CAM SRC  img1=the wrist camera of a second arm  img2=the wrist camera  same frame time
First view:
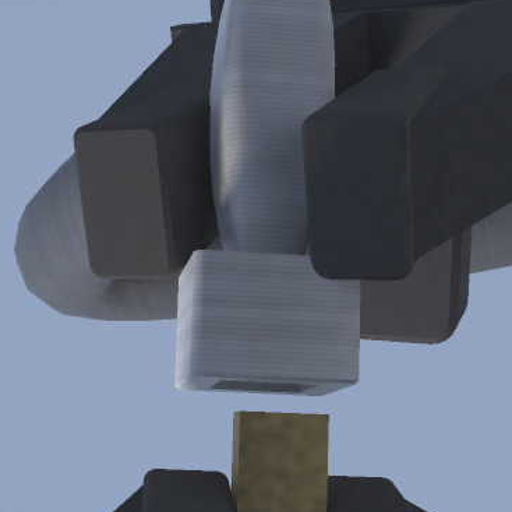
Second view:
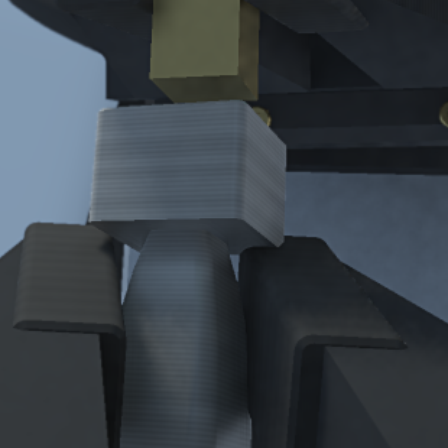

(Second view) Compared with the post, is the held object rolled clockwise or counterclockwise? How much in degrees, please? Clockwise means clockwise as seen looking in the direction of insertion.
Counterclockwise, 4 degrees

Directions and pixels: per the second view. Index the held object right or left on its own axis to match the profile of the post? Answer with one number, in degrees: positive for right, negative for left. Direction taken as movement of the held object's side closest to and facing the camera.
+4

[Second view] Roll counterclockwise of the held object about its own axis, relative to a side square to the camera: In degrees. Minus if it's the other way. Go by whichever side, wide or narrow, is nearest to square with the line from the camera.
+20

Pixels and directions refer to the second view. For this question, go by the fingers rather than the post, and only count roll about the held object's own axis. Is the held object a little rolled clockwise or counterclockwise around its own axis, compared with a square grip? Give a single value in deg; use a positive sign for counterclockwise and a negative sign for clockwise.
+27

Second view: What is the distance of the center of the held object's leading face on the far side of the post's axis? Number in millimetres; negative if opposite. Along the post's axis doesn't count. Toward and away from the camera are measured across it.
+5.5

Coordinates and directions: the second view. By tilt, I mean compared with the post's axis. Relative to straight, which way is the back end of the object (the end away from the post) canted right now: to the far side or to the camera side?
Camera side

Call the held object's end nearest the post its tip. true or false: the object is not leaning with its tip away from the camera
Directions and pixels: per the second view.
false

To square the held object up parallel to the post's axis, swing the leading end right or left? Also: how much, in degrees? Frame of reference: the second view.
Left, 1 degree
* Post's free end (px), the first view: [279, 413]
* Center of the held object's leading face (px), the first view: [261, 386]
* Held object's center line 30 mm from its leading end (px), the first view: [270, 75]
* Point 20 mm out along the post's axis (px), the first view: [285, 208]
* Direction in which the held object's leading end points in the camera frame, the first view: [-0.04, 0.99, -0.14]
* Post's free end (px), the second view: [204, 89]
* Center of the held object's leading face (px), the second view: [194, 127]
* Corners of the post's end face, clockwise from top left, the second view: [149, 78], [237, 74], [257, 100], [174, 103]
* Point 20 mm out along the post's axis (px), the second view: [197, 305]
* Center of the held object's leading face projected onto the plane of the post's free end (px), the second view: [195, 105]
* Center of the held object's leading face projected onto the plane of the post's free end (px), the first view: [260, 411]
